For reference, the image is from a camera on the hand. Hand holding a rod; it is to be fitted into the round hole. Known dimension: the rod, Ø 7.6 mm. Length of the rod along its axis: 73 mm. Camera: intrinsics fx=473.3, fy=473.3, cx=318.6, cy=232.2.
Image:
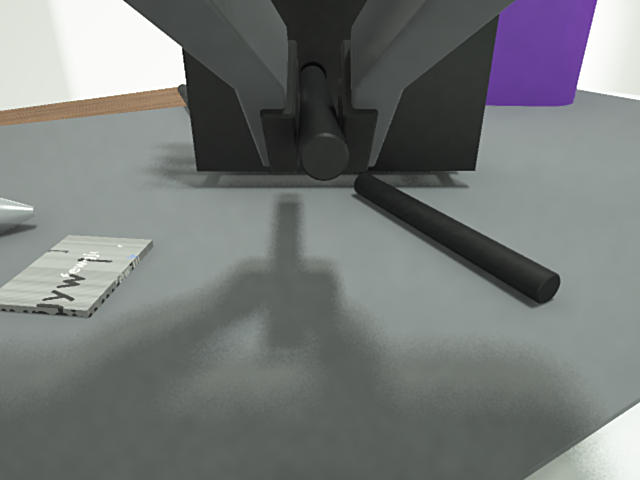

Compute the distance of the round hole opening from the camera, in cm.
15.6 cm
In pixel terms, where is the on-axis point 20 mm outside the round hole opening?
(311, 88)
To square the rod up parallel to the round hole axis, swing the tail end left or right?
left
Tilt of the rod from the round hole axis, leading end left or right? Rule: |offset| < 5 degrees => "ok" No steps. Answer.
ok
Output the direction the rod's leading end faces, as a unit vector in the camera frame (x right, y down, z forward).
[-0.04, -0.45, 0.89]
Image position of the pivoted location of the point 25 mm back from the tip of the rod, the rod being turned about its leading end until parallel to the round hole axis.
(310, 96)
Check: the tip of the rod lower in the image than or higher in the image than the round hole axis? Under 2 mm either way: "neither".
neither
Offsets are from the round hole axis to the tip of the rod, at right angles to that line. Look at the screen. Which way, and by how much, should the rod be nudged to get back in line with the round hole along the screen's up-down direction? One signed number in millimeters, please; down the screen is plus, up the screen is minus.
+1.0 mm
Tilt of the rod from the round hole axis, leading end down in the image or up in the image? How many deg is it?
0 degrees
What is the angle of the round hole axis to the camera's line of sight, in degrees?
9
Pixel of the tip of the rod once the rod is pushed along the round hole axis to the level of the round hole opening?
(312, 73)
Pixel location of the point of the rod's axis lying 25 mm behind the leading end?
(314, 96)
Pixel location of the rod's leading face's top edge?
(312, 65)
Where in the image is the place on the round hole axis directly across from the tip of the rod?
(312, 83)
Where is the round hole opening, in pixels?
(312, 76)
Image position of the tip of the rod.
(312, 79)
